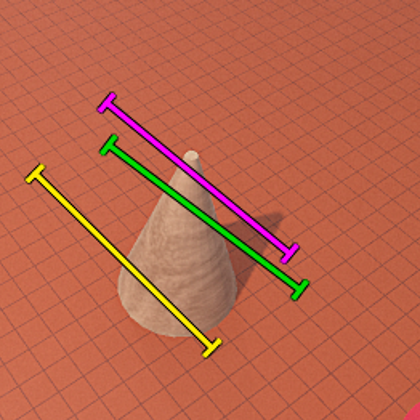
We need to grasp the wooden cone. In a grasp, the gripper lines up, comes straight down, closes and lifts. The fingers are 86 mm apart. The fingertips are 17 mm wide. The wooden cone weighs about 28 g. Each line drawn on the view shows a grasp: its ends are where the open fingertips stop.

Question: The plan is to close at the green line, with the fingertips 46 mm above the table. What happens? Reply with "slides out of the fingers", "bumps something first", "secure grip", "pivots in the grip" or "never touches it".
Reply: secure grip
